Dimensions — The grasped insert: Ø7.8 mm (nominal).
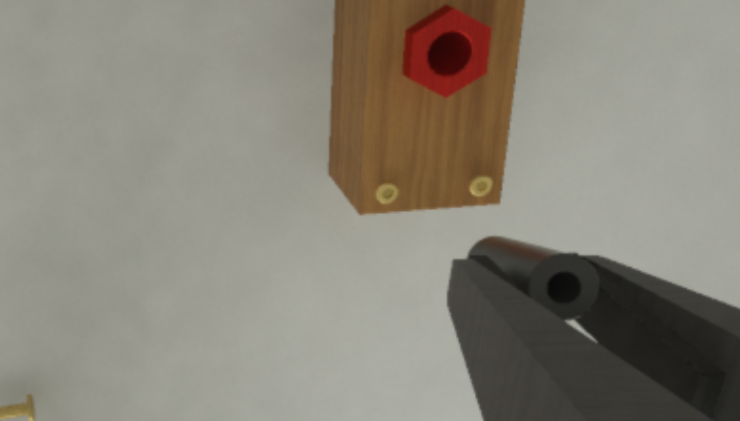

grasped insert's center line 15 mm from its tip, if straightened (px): (544, 313)
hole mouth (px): (450, 54)
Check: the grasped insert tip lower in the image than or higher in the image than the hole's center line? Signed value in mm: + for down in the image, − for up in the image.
15.0
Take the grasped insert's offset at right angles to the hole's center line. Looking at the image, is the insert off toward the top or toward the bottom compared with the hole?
It's off toward the bottom of the image.
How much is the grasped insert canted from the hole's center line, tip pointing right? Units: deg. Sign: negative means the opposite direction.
9
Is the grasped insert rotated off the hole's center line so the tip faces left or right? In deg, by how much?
9° right
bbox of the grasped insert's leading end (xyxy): [466, 235, 523, 290]
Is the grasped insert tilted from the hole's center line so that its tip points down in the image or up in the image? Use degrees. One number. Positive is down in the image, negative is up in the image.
19
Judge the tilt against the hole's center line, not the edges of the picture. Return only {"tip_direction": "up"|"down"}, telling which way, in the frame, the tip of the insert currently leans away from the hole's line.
{"tip_direction": "down"}
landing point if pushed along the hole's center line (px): (357, 126)
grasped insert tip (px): (494, 263)
